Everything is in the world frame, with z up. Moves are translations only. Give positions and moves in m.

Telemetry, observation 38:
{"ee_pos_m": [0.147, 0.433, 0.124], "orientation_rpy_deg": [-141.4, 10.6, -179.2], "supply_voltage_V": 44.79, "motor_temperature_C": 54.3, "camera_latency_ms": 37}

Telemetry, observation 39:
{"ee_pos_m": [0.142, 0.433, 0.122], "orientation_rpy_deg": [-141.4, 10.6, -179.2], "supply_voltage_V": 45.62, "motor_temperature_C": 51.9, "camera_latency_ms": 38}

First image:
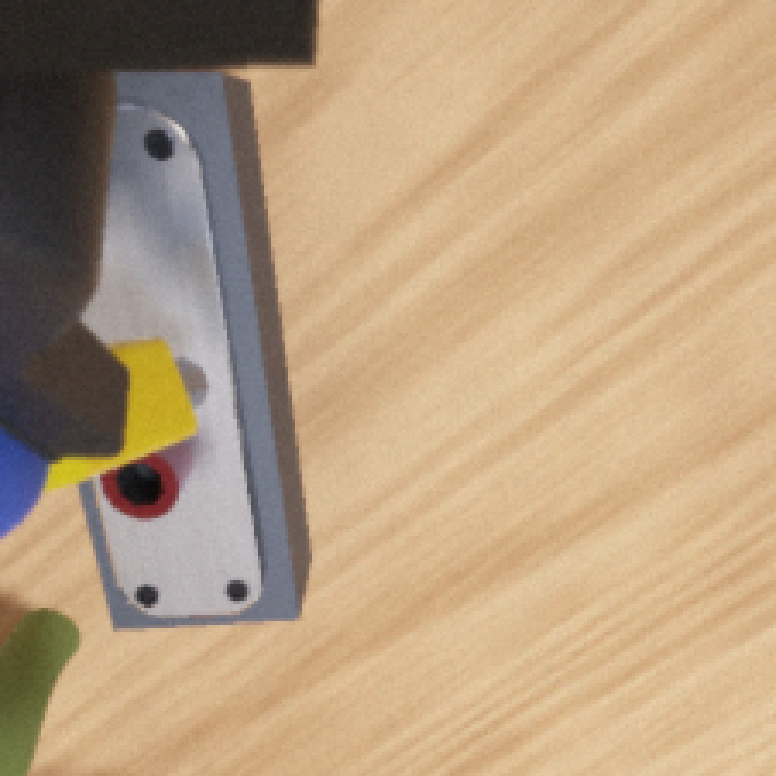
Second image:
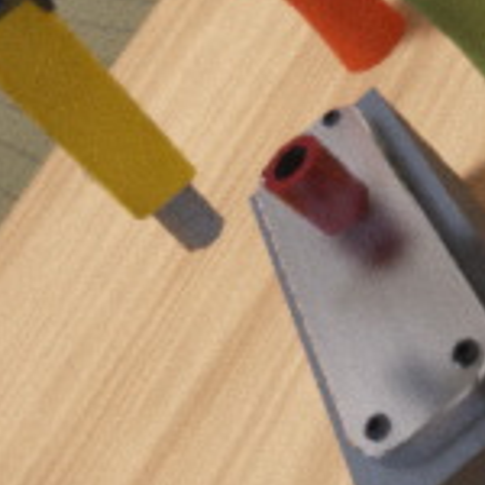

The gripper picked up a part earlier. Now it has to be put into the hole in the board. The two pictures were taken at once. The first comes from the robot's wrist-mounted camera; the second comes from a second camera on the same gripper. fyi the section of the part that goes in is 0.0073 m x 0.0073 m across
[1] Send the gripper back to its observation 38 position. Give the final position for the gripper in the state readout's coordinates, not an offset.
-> [0.147, 0.433, 0.124]
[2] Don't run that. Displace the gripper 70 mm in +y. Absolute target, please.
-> [0.142, 0.503, 0.122]
